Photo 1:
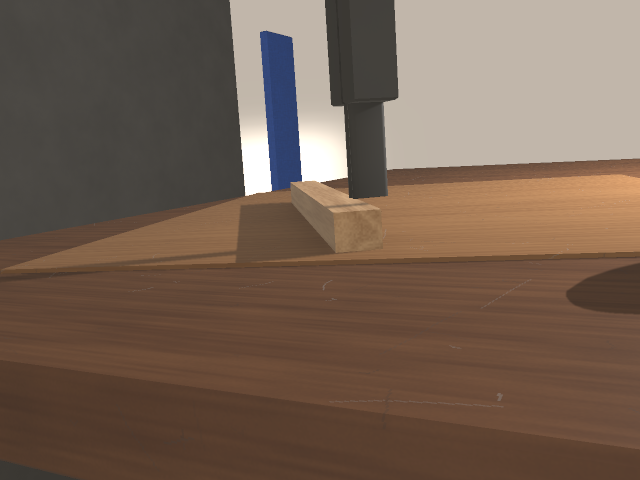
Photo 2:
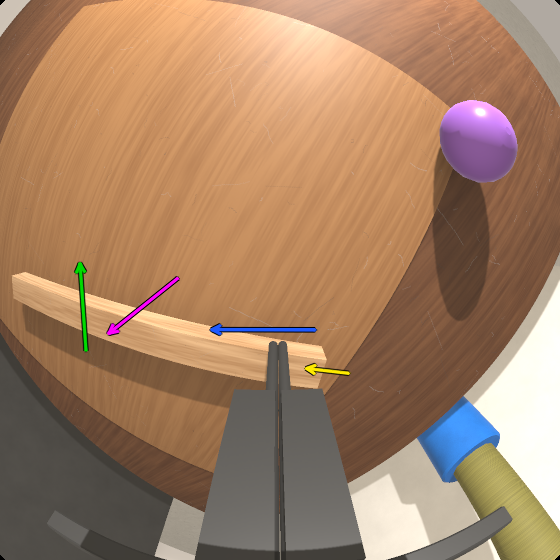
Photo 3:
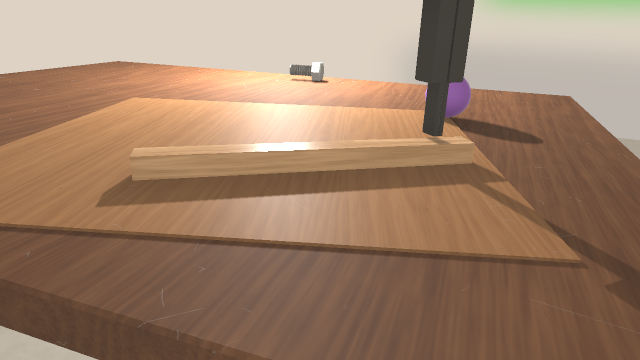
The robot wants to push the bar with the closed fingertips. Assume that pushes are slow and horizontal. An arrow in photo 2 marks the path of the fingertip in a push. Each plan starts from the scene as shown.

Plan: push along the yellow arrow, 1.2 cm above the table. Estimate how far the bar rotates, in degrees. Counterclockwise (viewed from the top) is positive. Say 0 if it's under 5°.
0

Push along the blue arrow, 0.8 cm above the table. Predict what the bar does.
It slides along with almost no turn.
